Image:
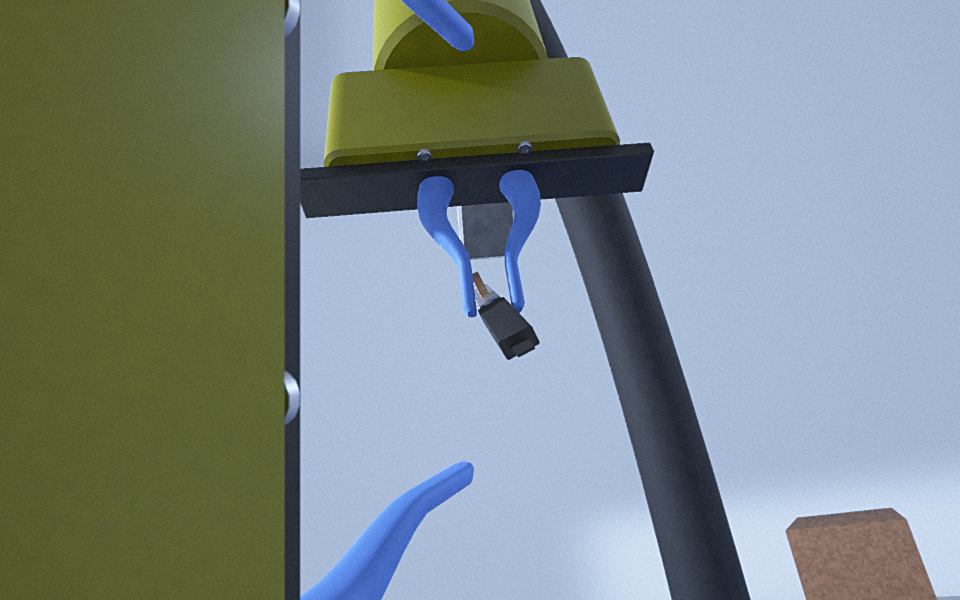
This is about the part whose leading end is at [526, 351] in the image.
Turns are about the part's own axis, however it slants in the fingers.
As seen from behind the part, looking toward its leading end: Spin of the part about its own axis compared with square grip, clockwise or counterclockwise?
clockwise

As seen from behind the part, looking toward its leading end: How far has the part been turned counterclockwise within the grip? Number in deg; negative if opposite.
-22

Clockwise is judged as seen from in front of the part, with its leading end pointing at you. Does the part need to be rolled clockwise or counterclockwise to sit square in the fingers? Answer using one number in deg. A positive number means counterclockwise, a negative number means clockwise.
-22

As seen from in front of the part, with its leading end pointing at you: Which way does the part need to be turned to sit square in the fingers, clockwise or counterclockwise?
clockwise
